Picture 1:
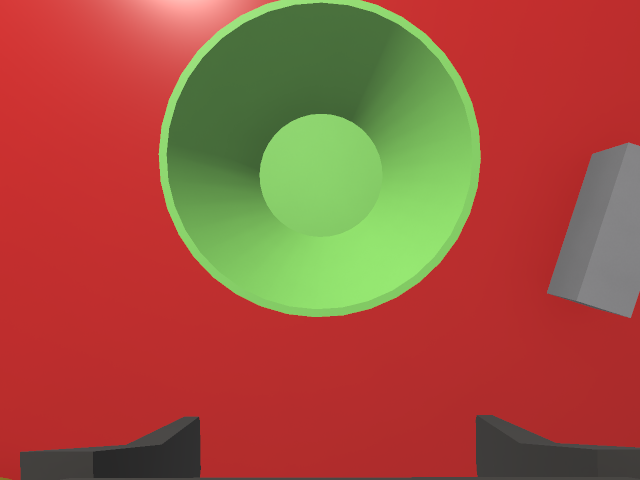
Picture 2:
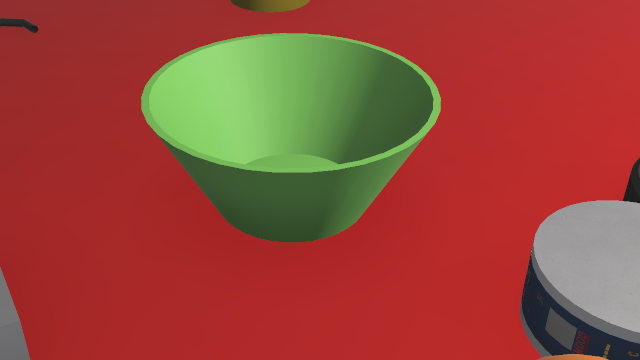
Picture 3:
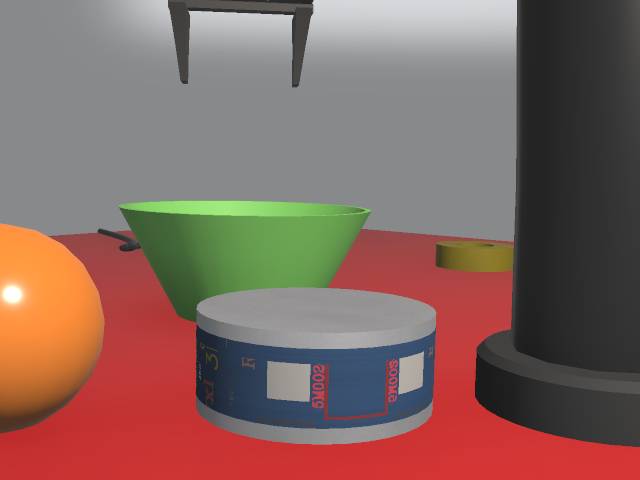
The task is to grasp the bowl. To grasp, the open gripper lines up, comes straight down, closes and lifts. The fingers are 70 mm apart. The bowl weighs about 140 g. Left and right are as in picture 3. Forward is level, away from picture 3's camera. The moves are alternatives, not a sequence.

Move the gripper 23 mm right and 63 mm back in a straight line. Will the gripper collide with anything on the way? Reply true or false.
false

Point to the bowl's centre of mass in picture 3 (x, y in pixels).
[245, 265]

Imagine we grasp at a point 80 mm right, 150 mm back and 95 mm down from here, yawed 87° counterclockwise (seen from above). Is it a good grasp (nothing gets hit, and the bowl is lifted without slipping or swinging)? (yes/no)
no
